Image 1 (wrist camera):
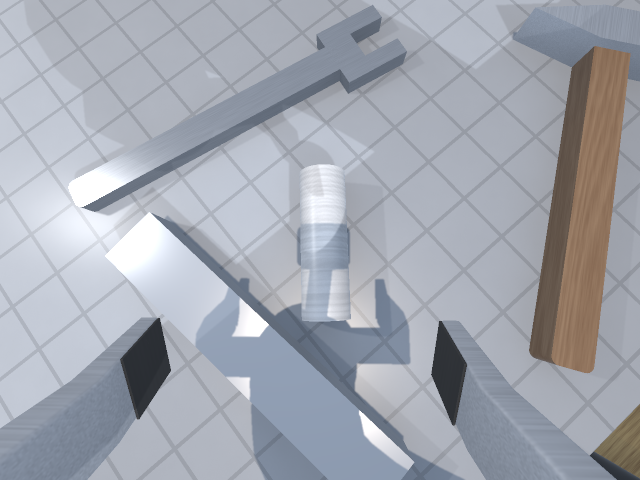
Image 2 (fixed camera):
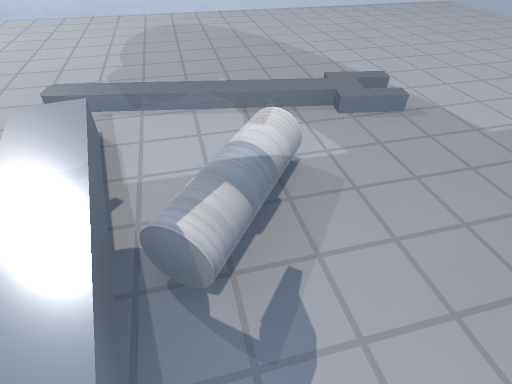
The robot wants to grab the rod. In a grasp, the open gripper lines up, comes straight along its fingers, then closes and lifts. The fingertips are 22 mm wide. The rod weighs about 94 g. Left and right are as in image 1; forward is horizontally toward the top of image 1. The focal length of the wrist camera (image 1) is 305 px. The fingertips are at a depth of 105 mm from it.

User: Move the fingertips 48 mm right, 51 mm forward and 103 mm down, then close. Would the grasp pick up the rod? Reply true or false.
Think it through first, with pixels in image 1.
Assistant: Open fingertips: (315, 246) and (448, 247)
Their height above the table: 28 mm
Way in: a finger hits the rod at (314, 268).
Answer: false
